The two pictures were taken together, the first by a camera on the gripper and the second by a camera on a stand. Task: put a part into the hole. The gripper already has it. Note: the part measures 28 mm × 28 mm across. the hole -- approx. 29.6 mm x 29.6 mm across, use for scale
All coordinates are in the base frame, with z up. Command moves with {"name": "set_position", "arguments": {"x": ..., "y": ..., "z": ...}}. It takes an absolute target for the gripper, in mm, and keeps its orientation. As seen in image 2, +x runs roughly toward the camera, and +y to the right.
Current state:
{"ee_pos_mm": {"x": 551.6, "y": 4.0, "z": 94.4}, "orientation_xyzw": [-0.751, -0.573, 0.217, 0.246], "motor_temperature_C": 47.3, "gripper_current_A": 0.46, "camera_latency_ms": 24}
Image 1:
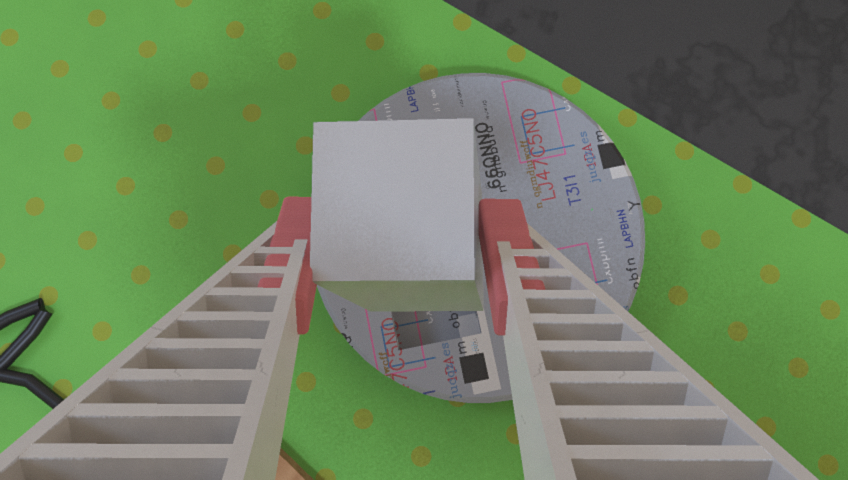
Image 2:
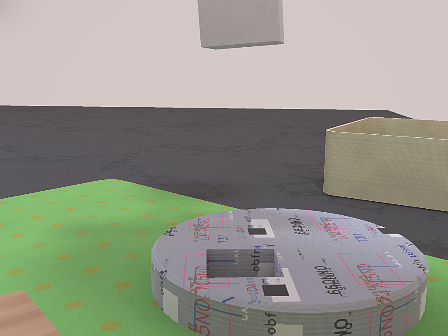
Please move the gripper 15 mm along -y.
{"name": "set_position", "arguments": {"x": 551.6, "y": -11.0, "z": 94.4}}
